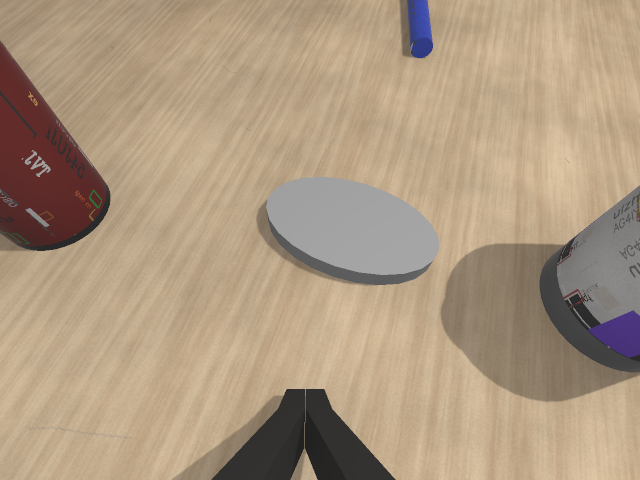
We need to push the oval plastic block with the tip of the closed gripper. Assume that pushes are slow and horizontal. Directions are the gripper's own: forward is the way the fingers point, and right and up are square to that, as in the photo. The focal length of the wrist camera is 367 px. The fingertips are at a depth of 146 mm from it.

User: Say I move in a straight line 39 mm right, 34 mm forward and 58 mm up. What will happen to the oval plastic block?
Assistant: It slides, and turns counterclockwise by about 20° (seen from above).

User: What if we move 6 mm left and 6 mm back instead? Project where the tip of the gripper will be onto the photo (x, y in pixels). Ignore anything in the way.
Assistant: [288, 413]

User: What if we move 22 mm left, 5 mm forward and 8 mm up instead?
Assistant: [251, 380]

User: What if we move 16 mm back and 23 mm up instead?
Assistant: [306, 363]

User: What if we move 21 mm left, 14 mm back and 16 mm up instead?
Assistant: [247, 379]

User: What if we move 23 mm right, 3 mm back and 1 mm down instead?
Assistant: [364, 414]

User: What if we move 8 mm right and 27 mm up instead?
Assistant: [327, 339]
